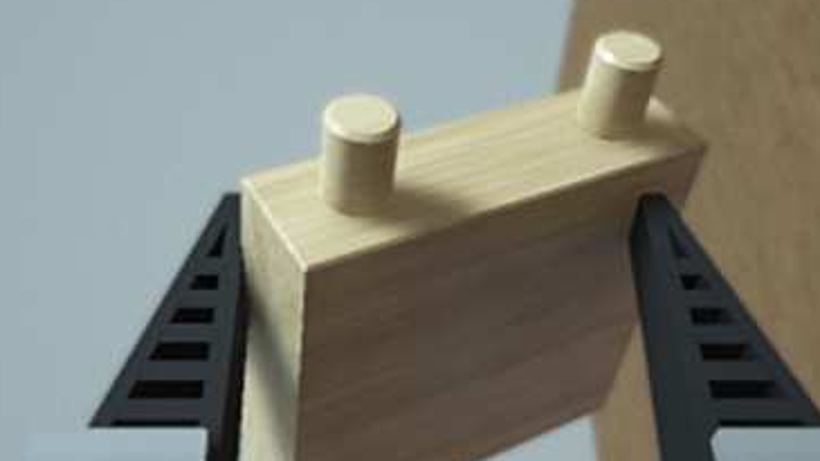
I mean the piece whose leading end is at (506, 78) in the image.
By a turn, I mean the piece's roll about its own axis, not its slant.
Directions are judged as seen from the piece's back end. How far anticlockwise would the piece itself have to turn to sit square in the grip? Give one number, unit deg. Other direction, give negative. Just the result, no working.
28.9
